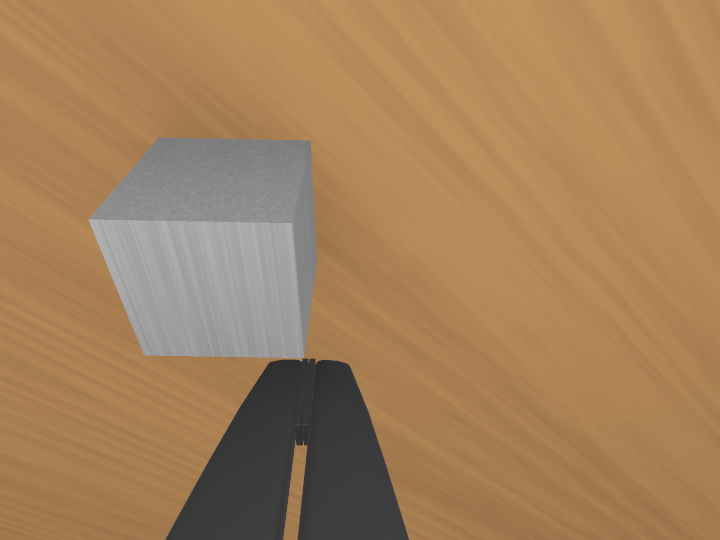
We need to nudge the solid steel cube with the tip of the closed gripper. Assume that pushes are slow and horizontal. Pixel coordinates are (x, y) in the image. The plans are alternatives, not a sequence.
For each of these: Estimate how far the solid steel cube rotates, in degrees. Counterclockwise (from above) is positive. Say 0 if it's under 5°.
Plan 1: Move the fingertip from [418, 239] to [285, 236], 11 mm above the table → 0
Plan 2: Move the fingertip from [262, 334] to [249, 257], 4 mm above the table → 0
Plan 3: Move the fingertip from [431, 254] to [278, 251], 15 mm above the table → 0
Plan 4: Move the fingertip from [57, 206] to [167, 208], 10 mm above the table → -18
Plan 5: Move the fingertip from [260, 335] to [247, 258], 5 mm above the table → 0
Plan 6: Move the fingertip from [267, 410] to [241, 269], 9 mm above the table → 0
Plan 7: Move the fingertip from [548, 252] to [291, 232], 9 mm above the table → 0
